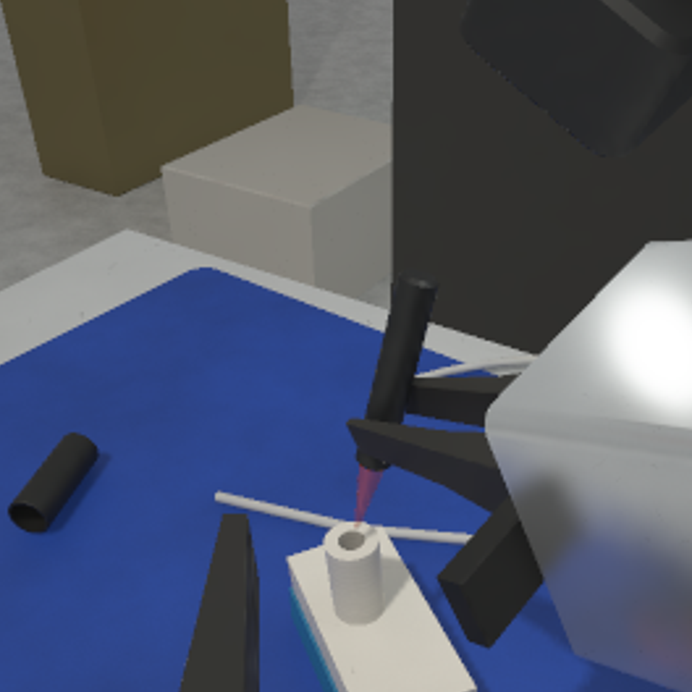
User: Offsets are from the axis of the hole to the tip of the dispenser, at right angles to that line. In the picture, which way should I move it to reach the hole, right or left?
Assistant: left
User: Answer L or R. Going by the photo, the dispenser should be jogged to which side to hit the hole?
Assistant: L
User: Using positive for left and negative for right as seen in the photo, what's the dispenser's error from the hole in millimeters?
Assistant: -2 mm
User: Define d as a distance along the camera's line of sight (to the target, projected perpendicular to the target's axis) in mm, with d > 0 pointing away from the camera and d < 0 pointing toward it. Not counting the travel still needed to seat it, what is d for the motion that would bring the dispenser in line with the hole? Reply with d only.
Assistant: 2
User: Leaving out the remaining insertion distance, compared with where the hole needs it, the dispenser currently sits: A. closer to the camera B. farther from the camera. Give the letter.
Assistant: A
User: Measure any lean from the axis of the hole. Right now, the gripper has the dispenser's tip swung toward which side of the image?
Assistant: Left
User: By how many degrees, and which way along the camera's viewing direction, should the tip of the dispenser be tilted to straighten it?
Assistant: 9° away from the camera
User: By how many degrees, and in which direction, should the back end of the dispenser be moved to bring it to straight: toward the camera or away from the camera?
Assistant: 9°, toward the camera
